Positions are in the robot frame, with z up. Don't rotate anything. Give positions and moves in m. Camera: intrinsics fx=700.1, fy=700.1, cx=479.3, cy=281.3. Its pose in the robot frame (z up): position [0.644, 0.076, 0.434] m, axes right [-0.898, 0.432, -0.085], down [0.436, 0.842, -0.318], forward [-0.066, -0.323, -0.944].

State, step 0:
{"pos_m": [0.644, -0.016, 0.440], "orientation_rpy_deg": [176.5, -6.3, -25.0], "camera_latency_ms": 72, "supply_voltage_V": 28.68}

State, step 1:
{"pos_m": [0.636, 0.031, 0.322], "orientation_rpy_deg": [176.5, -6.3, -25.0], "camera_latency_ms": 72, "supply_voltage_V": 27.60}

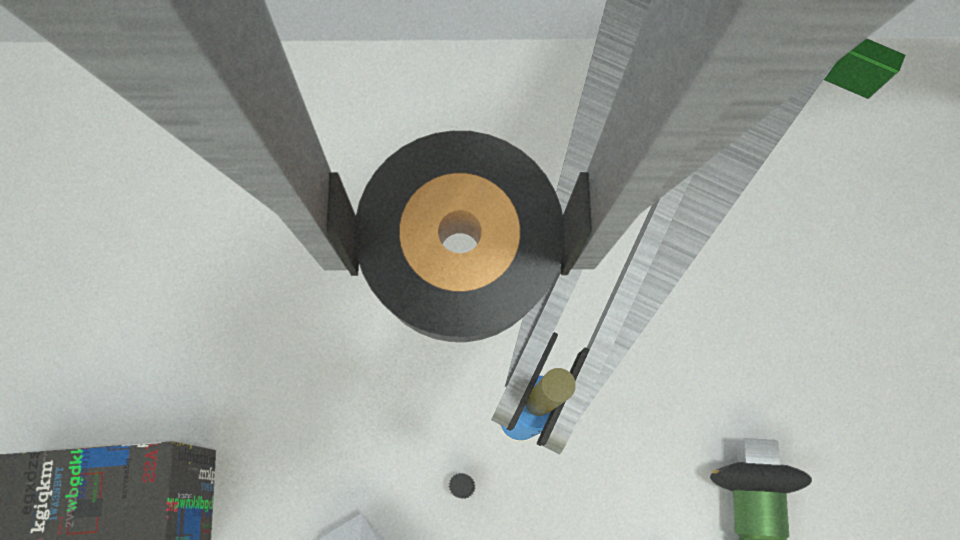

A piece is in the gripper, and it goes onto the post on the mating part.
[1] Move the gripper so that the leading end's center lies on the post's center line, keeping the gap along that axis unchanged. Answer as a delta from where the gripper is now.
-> [-0.006, 0.030, -0.004]

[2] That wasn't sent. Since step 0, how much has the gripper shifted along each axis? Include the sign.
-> [-0.008, 0.047, -0.118]

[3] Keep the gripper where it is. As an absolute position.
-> [0.636, 0.031, 0.322]
